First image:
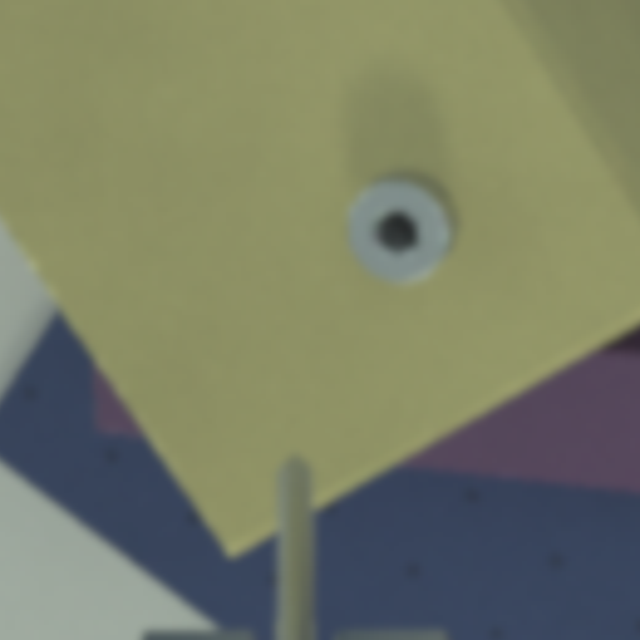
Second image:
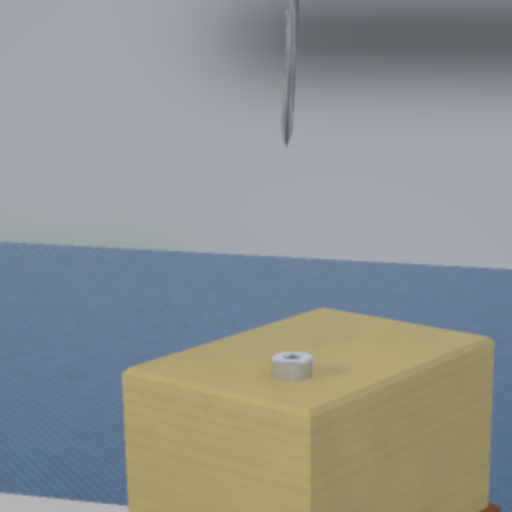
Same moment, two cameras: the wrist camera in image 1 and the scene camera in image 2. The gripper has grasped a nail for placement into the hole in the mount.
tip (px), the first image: (295, 454)
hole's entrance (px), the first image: (395, 233)
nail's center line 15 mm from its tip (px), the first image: (295, 539)
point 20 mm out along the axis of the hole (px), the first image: (329, 300)
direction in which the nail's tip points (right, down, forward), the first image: [0.00, -0.43, 0.90]
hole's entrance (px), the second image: (292, 356)
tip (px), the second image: (286, 147)
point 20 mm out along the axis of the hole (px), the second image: (292, 269)
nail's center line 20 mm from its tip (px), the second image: (290, 54)
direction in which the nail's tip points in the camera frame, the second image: [-0.07, 0.83, 0.56]
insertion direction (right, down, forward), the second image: [0.00, 0.96, 0.29]
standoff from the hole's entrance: 47 mm
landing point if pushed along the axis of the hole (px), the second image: (287, 364)
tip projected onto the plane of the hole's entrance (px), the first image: (457, 269)
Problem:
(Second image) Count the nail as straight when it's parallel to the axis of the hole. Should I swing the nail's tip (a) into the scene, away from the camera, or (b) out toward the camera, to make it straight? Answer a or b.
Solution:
b
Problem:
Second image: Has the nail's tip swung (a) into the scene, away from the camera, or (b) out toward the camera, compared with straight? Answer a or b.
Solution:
a
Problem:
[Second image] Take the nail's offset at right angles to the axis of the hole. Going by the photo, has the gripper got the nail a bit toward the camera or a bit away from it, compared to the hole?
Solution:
A bit toward the camera, 6 mm.
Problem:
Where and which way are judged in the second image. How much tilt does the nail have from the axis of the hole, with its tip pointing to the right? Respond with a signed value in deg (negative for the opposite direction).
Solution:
-3
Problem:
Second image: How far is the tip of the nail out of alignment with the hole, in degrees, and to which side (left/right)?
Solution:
3 degrees, left
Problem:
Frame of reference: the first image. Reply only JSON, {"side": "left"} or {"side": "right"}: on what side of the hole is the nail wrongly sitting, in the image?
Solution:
{"side": "right"}
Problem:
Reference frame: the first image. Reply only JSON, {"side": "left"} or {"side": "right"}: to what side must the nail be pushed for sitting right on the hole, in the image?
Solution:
{"side": "left"}
